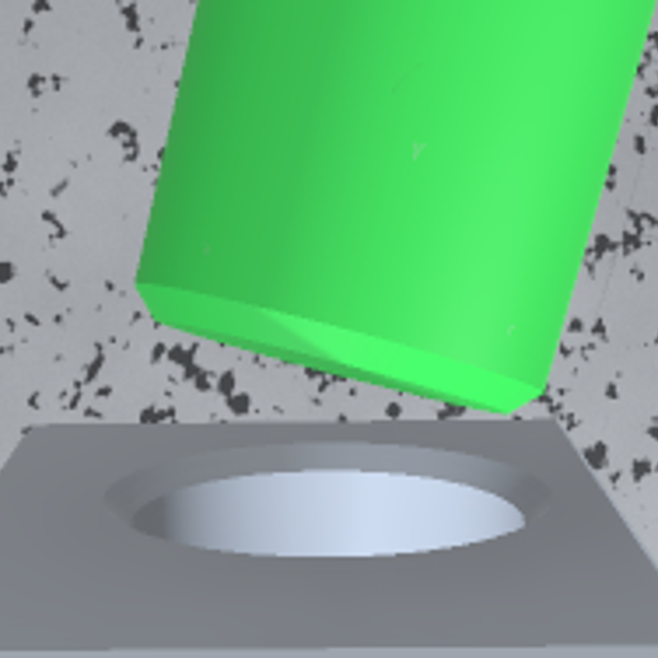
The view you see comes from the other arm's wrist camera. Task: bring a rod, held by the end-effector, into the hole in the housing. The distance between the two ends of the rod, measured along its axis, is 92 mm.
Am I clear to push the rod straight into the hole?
No. Swing the rod's back end 15° left and 12° toward the camera, pivoting on its tip. Move the rod 6 mm away from the camera. Then guide it straight in.
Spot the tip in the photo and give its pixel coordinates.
(331, 368)
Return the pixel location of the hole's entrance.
(326, 492)
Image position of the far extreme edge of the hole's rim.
(327, 448)
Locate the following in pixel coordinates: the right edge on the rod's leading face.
(506, 414)
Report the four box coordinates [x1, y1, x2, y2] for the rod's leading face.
[155, 320, 507, 414]
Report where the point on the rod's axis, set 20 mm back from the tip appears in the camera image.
(406, 76)
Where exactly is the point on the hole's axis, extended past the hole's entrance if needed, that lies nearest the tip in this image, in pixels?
(327, 353)
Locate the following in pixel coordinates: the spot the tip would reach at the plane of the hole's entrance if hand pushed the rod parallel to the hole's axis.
(331, 512)
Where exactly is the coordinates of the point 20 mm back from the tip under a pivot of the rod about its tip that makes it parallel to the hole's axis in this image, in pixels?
(333, 61)
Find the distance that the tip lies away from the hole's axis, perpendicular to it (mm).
6 mm
